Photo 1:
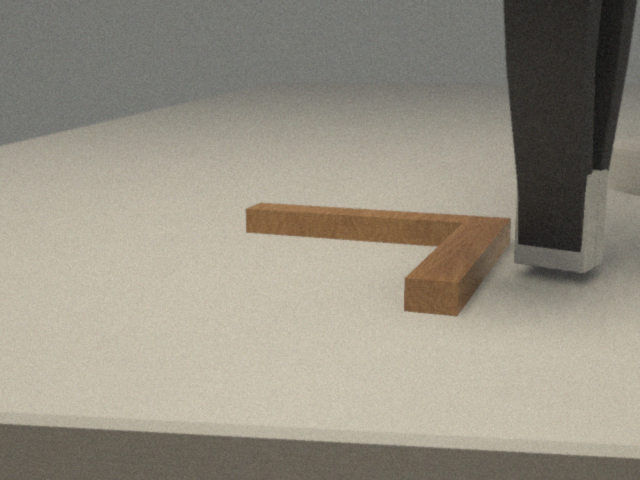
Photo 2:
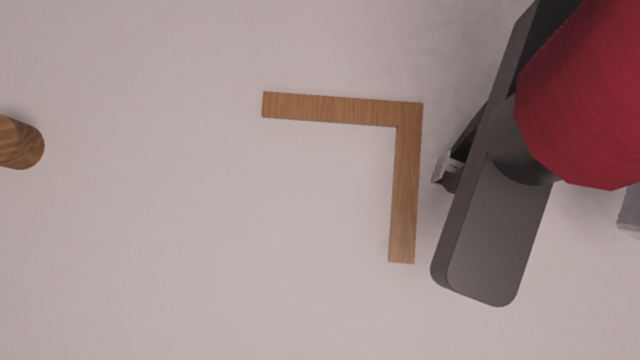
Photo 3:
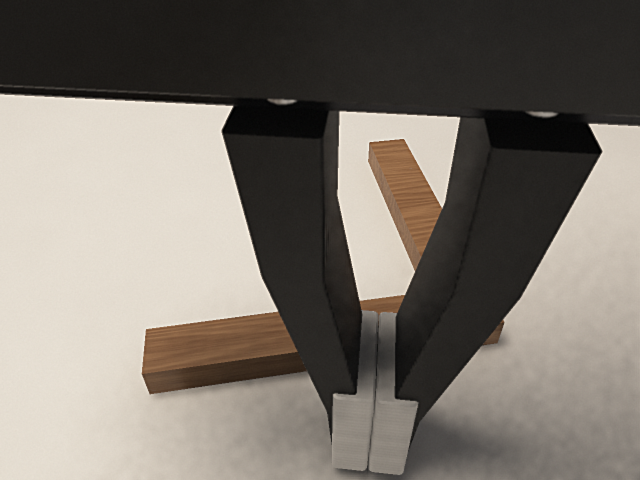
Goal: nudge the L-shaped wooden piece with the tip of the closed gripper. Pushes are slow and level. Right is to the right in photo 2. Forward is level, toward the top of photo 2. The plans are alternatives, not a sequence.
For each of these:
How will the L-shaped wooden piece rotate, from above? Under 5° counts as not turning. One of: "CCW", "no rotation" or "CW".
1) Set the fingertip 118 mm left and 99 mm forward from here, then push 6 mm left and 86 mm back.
CCW
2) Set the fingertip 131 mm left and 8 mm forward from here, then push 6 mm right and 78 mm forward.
CW
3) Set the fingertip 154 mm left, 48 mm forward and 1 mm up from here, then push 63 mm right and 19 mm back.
no rotation
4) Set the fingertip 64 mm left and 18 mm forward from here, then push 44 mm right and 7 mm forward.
no rotation
